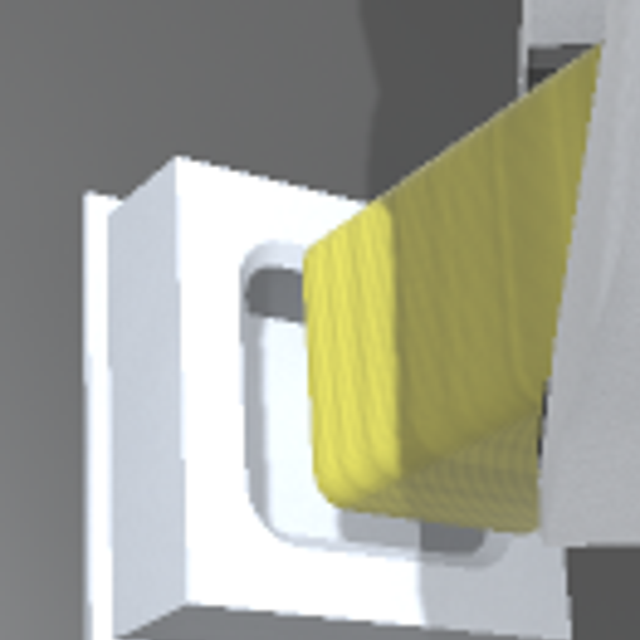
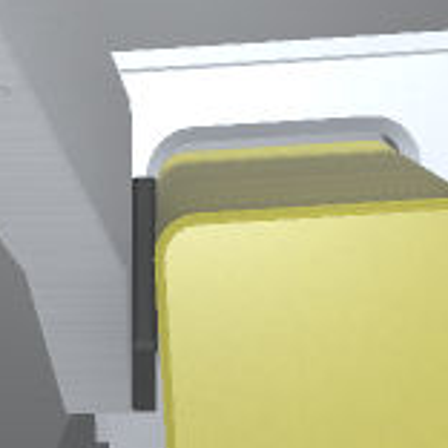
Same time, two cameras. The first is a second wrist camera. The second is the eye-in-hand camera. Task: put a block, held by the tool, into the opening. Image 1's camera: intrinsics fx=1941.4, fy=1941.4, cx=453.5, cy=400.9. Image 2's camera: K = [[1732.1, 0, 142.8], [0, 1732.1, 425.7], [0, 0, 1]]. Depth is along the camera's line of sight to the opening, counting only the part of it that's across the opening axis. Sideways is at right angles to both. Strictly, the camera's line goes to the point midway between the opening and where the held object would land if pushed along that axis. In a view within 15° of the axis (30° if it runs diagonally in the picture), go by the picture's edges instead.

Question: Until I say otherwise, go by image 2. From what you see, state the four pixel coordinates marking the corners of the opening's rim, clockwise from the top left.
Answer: (160, 145), (403, 130), (410, 368), (174, 382)
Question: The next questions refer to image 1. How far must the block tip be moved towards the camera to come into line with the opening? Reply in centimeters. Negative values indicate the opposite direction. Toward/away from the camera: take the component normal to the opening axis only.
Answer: -0.1
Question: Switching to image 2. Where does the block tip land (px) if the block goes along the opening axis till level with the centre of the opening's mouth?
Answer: (277, 257)
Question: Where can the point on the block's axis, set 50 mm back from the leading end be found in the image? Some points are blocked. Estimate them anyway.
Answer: (325, 359)
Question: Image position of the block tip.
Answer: (282, 266)
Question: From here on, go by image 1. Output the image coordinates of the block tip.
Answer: (421, 391)
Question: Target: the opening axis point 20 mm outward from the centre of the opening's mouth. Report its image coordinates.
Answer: (510, 332)
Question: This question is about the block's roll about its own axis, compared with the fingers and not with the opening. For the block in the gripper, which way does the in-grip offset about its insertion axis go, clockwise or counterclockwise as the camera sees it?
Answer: counterclockwise
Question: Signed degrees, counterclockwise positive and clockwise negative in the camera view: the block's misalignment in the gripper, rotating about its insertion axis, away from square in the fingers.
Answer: 4°
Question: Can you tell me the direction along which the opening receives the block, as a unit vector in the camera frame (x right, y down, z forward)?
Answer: [-0.59, 0.32, 0.74]
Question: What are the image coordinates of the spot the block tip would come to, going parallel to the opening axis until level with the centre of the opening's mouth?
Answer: (378, 415)
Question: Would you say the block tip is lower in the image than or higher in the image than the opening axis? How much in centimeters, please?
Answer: lower, 0.1 cm
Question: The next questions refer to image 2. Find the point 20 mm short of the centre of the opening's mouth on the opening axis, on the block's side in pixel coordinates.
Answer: (301, 287)
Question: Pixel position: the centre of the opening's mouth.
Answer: (287, 258)
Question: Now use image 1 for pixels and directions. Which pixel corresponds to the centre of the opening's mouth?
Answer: (379, 405)
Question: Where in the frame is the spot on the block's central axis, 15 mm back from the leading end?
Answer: (523, 335)
